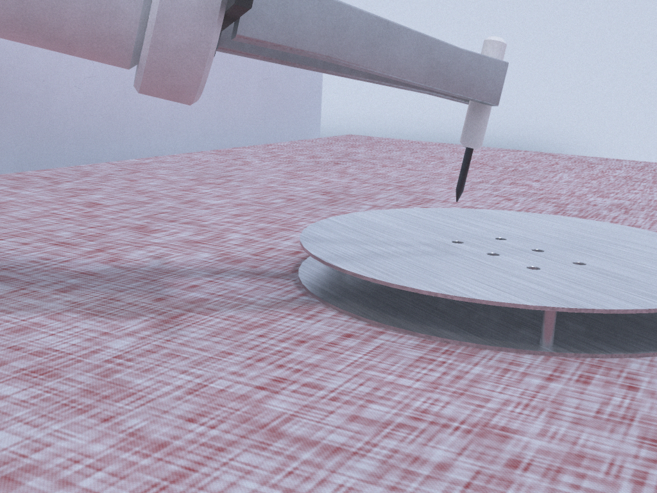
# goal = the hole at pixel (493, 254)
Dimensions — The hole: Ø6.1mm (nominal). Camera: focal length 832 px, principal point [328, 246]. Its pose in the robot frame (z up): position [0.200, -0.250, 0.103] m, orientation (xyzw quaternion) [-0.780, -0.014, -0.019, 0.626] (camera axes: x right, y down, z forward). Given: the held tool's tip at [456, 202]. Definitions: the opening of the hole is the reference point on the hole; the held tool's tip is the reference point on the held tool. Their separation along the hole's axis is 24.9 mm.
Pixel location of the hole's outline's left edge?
[486, 253]
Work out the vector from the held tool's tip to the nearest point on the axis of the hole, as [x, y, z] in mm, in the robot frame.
[20.1, 6.2, 0.0]
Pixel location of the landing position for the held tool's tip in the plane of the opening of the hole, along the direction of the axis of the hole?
[452, 255]
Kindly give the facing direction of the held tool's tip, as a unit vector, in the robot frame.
[-0.18, -0.12, -0.98]
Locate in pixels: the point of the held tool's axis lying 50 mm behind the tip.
[483, 93]
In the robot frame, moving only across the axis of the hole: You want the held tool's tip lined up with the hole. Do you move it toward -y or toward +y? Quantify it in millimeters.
+y, 6 mm
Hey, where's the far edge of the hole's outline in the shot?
[493, 252]
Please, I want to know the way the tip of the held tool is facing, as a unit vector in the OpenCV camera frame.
[-0.22, 0.97, 0.09]
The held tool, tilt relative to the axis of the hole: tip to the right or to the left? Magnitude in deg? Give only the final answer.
Left, 9°
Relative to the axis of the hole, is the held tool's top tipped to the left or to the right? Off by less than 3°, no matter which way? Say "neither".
Right
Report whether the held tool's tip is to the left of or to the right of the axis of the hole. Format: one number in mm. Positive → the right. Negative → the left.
-19
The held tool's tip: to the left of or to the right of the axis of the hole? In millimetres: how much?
Left, 19 mm
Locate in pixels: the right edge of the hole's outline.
[499, 254]
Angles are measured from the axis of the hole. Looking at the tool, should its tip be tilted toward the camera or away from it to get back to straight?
away
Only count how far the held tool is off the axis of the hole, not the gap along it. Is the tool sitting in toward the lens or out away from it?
in
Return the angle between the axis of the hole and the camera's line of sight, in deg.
78°
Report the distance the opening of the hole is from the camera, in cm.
39.8 cm
